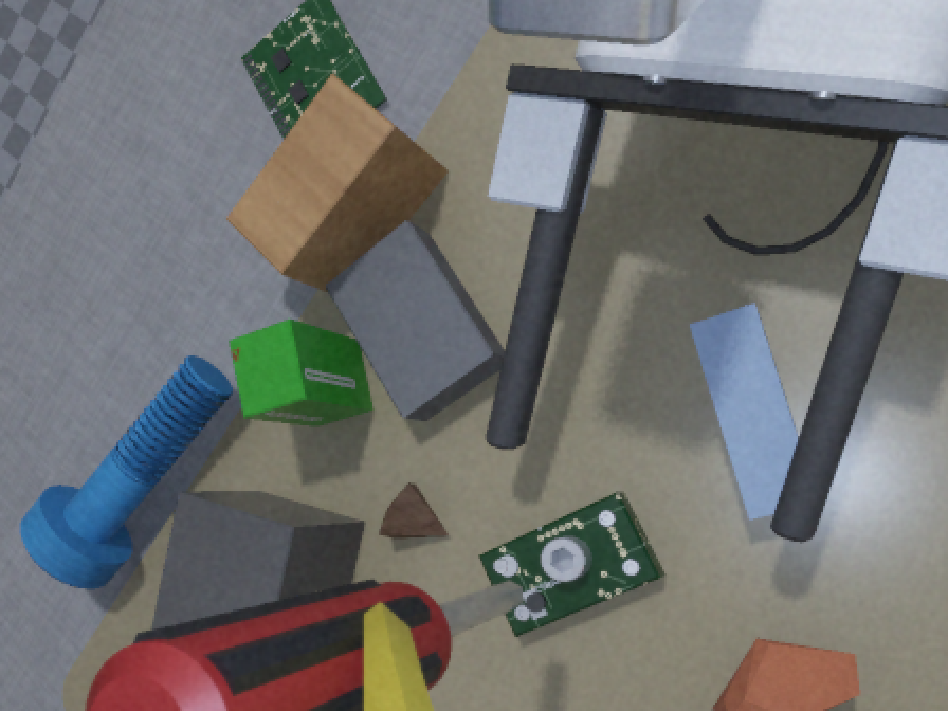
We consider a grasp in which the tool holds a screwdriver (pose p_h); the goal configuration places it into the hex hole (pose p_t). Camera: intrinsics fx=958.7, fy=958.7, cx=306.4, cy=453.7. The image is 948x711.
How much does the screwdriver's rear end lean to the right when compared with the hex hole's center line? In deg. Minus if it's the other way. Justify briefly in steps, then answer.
Tip at (511, 594)
50 mm back along its center line: (434, 624)
If it were straight, that would be at (432, 621)
The difference has a component of 2.4 px to the right
At about 5.08 px/mm, that's 2.4 / 5.08 = 0.5 mm
Its rear end leans asin(0.5 / 50) = 1° that way, so its tip points to the left
Final answer: 1
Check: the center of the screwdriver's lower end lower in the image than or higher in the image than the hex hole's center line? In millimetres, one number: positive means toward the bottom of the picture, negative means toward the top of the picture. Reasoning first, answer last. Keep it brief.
Tip at (511, 594), hex hole at (562, 560)
Gap along the axis ≈ 41.7 mm
Pushed straight in, it lands at (556, 579)
Its miss has a component of 19.8 px toward the bottom of the picture
Scale that way ≈ 3.72 px/mm
Offset = 19.8 / 3.72 = 5.3 mm
Final answer: 5.3
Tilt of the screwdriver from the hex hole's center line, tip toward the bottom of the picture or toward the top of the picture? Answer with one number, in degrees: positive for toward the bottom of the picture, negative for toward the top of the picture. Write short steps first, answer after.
Tip at (511, 594)
50 mm back along its center line: (434, 624)
If it were straight, that would be at (432, 621)
The difference has a component of 2.8 px toward the bottom of the picture
At about 5.41 px/mm, that's 2.8 / 5.41 = 0.5 mm
Its rear end leans asin(0.5 / 50) = 1° that way, so its tip points toward the top of the picture
Final answer: -1
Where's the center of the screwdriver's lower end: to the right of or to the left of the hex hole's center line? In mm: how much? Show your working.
Tip at (511, 594), hex hole at (562, 560)
Gap along the axis ≈ 41.7 mm
Pushed straight in, it lands at (556, 579)
Its miss has a component of 6.0 px to the left
Scale that way ≈ 3.73 px/mm
Offset = 6.0 / 3.73 = 1.6 mm
Final answer: 1.6 mm left
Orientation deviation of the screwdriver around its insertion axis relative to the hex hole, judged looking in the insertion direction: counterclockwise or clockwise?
counterclockwise
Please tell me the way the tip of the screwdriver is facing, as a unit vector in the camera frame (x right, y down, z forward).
[0.47, 0.02, 0.88]
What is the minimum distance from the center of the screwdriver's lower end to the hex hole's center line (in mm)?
5.5
